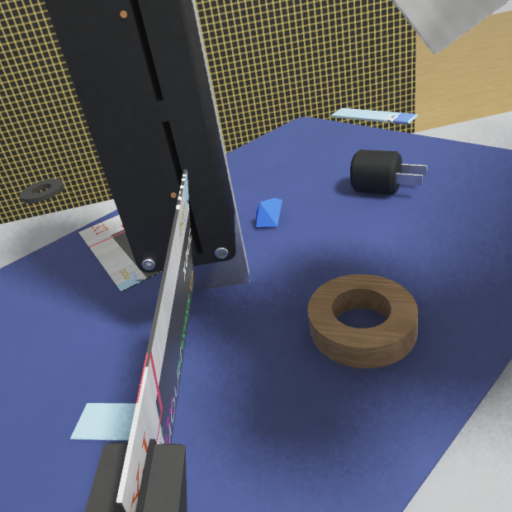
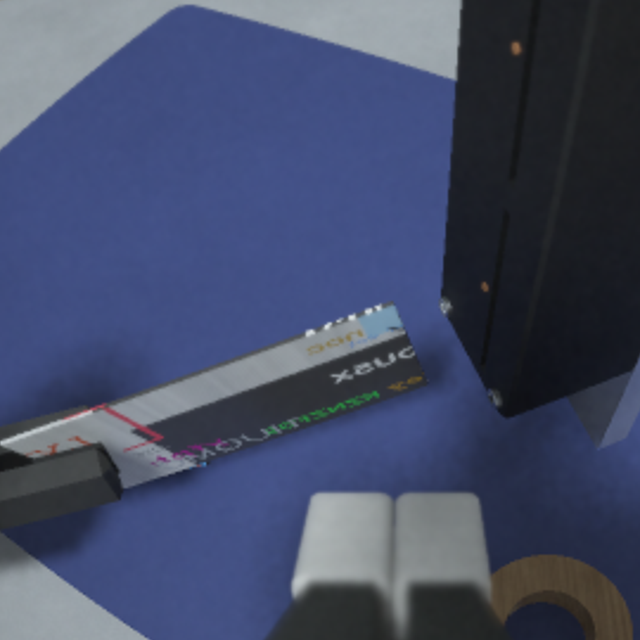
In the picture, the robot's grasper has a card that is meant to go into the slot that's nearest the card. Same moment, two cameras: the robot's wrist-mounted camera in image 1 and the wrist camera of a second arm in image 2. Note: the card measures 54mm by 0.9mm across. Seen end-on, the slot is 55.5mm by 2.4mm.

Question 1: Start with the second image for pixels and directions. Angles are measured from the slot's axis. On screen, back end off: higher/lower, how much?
Lower, 2°
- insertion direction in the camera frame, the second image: [0.93, -0.28, 0.25]
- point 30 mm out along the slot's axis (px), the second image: (363,341)
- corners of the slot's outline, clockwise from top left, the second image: (504,206), (510,215), (484,373), (480,365)
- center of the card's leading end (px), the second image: (413,348)
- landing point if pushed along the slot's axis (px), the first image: (193,204)
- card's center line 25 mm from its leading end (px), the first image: (179,293)
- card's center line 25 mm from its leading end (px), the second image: (304,387)
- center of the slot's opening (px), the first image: (184,193)
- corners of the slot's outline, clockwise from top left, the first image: (161,122), (168,120), (203,254), (197,254)
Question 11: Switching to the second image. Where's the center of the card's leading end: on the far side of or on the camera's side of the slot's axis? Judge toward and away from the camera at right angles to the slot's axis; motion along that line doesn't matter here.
far side
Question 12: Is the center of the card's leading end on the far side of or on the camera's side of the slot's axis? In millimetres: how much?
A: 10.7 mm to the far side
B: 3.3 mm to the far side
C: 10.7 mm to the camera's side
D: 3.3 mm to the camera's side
B
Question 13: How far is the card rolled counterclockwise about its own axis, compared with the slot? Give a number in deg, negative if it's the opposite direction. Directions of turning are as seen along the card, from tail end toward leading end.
-12
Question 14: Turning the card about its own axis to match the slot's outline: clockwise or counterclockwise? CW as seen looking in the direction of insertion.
counterclockwise
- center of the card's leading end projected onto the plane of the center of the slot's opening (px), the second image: (495,321)
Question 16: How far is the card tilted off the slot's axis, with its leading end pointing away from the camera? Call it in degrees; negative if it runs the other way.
-14
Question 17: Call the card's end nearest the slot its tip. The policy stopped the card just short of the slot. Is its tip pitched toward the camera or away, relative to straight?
Its tip is pitched toward the camera.
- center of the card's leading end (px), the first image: (189,232)
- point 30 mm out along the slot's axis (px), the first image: (176,237)
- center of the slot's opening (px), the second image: (493,300)
